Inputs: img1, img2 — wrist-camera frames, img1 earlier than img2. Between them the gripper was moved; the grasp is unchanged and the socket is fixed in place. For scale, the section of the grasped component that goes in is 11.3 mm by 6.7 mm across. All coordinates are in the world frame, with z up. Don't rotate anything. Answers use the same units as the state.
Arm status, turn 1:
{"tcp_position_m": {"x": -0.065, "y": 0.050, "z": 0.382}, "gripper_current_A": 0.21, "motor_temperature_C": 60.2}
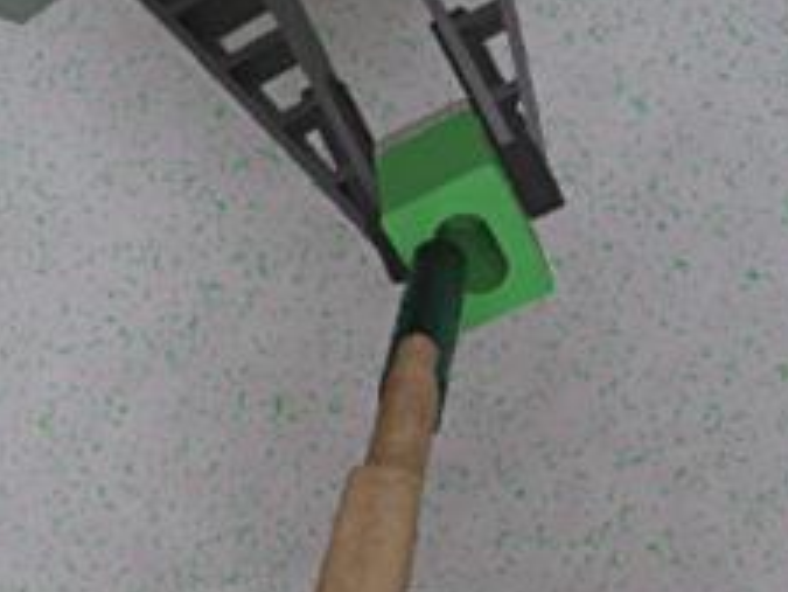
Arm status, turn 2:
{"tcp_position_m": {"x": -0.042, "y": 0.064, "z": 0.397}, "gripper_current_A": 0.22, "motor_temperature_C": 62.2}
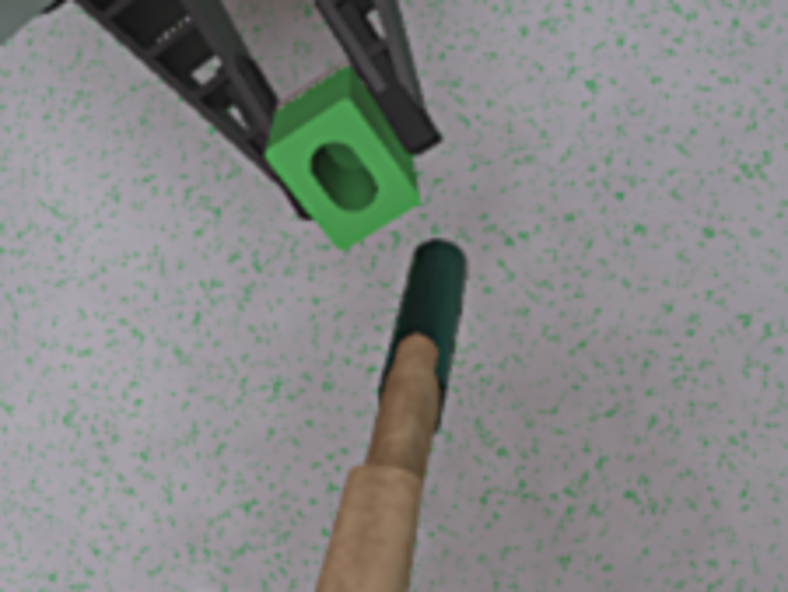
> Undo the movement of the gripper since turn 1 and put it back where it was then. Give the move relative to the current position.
{"x": -0.023, "y": -0.014, "z": -0.015}
